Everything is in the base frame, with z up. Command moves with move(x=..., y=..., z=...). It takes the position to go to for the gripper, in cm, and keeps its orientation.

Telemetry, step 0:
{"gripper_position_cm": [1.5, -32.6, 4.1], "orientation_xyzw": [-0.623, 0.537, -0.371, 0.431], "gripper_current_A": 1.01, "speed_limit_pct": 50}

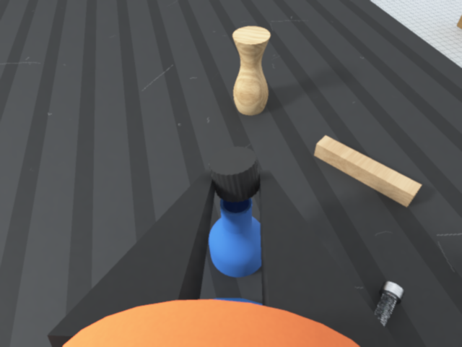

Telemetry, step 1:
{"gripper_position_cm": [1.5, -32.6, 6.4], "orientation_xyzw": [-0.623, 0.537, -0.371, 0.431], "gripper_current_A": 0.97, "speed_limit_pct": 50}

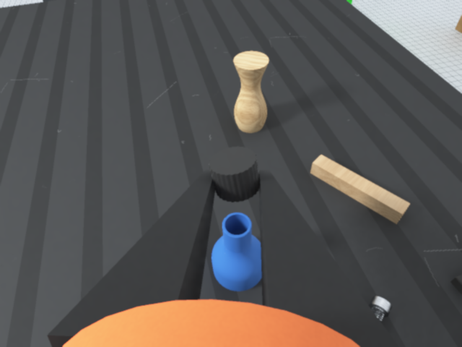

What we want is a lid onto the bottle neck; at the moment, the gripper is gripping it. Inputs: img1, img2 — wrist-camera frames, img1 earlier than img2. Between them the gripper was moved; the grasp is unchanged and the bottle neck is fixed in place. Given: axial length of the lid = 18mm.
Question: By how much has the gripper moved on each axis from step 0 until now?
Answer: [0.0, 0.0, 2.3]

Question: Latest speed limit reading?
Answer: 50%

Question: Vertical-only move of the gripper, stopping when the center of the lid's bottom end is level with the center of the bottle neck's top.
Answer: move(x=1.5, y=-32.6, z=3.2)
